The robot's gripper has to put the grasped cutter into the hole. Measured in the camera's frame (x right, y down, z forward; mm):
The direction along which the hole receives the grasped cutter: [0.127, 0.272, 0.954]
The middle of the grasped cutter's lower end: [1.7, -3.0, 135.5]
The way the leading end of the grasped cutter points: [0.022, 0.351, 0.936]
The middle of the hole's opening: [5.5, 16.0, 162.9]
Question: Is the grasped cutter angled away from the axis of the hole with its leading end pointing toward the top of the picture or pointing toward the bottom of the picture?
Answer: down

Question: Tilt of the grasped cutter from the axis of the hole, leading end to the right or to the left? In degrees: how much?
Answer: left, 6°

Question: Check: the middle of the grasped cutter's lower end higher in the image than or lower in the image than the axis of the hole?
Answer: higher

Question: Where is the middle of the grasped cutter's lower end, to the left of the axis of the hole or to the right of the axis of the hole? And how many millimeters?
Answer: right, 0.2 mm
